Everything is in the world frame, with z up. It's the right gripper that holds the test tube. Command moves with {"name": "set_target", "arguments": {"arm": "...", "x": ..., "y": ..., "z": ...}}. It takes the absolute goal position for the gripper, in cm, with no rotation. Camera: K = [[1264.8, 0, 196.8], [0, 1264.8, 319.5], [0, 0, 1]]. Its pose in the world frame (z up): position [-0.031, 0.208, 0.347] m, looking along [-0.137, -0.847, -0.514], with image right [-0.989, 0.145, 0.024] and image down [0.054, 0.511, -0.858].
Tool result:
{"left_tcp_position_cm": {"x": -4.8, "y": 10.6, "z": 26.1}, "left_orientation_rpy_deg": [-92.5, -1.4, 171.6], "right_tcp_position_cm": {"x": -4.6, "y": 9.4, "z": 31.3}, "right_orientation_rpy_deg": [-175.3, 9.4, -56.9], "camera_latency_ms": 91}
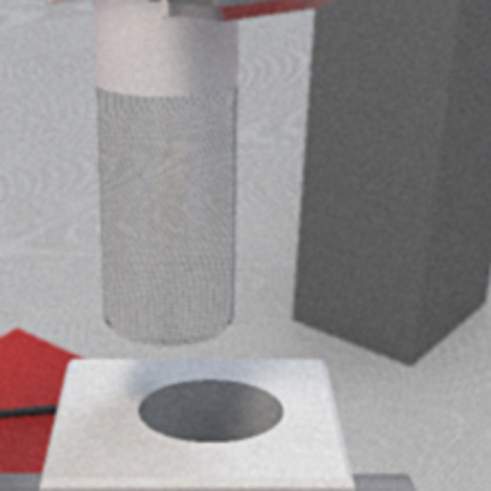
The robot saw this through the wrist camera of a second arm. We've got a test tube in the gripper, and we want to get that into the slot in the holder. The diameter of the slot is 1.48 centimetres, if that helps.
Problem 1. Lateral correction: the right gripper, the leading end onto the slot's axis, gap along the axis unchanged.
{"name": "set_target", "arguments": {"arm": "right", "x": -5.0, "y": 9.8, "z": 31.4}}
